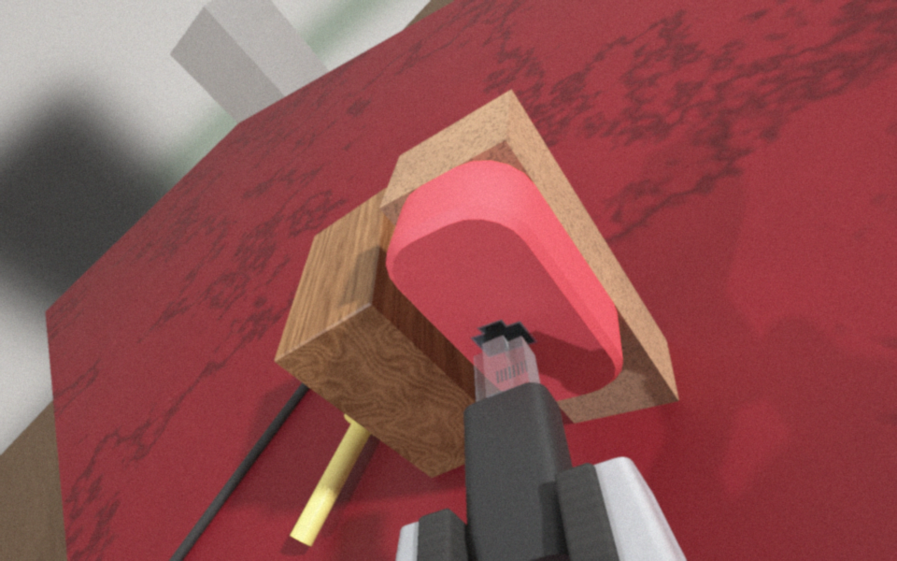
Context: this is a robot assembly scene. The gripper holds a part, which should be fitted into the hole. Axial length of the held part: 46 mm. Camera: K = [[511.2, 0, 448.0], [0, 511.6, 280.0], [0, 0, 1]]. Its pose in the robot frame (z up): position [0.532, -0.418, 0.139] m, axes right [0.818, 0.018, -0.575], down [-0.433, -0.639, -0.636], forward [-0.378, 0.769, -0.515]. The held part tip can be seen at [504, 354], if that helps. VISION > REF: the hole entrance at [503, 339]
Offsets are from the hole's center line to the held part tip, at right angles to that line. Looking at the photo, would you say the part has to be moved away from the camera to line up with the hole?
Yes
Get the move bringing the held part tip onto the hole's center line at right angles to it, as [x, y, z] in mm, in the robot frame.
[-0.7, 0.1, -0.4]
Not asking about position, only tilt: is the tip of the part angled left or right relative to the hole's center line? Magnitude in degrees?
Left, 8°
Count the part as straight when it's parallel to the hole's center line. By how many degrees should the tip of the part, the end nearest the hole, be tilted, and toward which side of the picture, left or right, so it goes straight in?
8° to the right
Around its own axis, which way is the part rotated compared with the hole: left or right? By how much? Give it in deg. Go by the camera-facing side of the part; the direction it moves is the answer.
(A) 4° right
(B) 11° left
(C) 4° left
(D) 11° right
A
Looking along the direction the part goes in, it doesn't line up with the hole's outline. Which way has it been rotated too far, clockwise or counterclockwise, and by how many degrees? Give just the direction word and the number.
clockwise 4
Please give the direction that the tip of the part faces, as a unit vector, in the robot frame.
[-0.05, 1.00, -0.04]
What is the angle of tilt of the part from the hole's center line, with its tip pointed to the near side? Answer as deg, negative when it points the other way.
-8
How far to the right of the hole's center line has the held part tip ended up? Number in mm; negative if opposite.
0.4
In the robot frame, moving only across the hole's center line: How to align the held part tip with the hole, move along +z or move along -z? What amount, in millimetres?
-z, 0.4 mm
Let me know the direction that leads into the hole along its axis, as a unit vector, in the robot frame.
[0.15, 0.99, 0.00]
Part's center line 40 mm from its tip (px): [526, 536]
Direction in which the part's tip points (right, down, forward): [0.00, -0.59, 0.81]
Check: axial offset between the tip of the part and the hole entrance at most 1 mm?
No
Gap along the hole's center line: 4.7 mm
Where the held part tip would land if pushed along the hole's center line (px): [505, 338]
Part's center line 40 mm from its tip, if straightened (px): [488, 550]
